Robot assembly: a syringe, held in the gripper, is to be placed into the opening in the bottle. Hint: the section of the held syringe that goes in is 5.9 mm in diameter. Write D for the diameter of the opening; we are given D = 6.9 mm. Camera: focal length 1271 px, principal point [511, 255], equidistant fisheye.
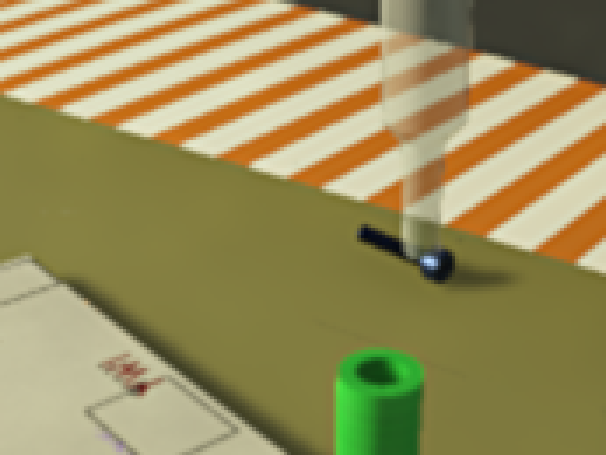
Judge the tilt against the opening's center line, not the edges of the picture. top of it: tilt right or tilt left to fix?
right

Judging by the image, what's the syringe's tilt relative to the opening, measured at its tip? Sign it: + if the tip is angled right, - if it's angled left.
2°

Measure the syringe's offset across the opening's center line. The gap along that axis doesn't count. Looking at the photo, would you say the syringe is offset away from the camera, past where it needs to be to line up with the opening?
Yes

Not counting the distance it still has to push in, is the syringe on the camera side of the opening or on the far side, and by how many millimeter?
On the far side, 15.4 mm.

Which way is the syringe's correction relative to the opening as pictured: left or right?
Left

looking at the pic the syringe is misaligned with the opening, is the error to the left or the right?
to the right

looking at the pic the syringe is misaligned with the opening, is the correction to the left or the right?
to the left
